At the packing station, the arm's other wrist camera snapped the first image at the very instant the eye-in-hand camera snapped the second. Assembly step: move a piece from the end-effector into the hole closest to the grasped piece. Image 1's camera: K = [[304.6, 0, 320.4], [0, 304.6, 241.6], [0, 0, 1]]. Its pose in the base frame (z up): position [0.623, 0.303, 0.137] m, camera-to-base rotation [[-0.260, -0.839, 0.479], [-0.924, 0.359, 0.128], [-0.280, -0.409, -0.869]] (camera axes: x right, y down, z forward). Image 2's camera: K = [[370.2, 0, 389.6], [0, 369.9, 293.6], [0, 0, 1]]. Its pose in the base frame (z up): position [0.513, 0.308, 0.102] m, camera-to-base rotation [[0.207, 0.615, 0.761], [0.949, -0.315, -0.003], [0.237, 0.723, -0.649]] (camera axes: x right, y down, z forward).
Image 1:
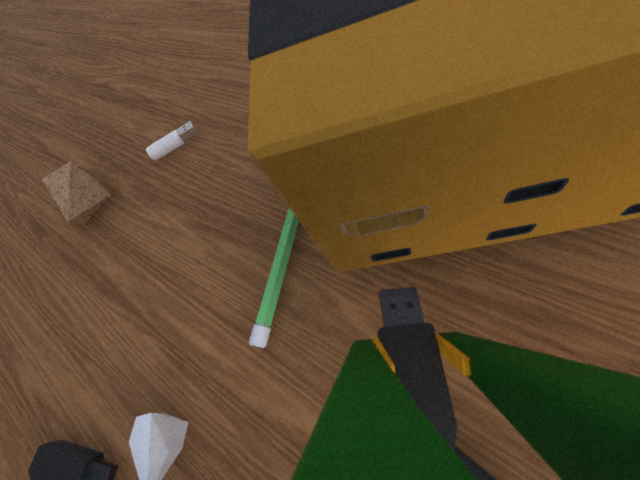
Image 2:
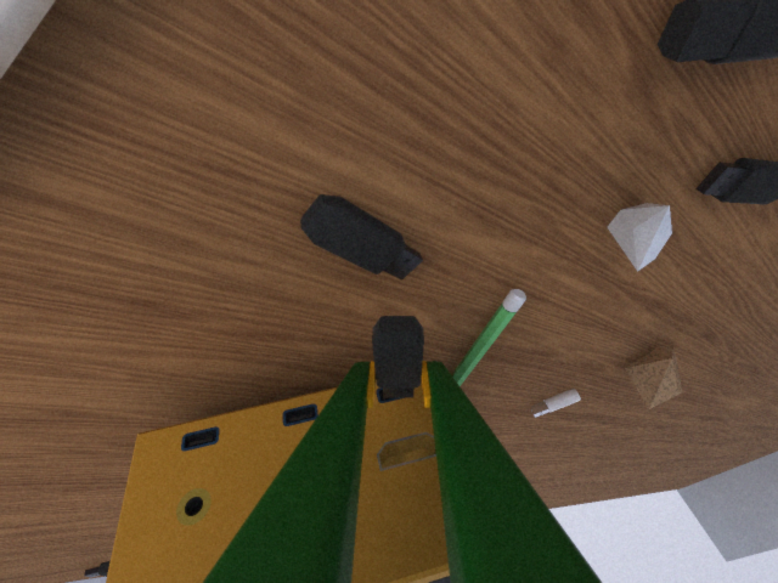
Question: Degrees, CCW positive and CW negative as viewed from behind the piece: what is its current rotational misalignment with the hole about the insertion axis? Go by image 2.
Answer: -14°
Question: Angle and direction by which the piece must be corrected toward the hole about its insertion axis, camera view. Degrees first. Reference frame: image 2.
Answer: 14° counterclockwise
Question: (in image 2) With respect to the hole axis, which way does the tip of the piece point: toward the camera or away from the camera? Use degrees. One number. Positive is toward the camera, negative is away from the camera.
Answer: +1
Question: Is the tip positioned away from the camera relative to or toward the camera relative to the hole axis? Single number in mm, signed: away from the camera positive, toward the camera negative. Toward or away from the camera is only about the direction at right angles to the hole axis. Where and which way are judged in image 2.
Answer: -8.4
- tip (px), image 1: [396, 290]
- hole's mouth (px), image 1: [390, 254]
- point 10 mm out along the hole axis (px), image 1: [395, 279]
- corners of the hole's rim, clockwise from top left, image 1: [373, 255], [407, 248], [408, 254], [374, 260]
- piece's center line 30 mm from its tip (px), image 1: [416, 390]
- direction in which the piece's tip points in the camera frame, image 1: [-0.08, -0.90, 0.44]
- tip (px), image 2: [398, 392]
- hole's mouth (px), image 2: [393, 392]
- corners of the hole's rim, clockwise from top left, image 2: [378, 390], [405, 384], [408, 394], [380, 401]
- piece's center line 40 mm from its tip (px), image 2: [398, 334]
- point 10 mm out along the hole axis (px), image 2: [392, 381]
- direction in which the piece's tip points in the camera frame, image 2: [0.02, 0.67, 0.74]
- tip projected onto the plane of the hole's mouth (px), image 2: [399, 410]
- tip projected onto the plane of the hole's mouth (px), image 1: [387, 245]
